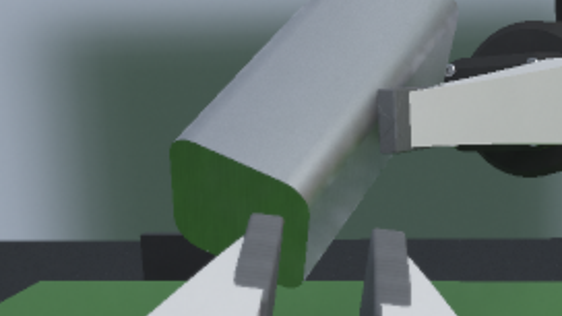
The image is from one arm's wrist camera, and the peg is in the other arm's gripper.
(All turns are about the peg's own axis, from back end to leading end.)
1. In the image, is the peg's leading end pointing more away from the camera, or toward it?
Toward
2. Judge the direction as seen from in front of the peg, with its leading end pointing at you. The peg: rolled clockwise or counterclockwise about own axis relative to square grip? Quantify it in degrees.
Clockwise, 29°
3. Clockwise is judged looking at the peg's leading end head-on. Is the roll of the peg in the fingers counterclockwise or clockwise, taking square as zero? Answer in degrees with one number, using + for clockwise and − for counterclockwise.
29
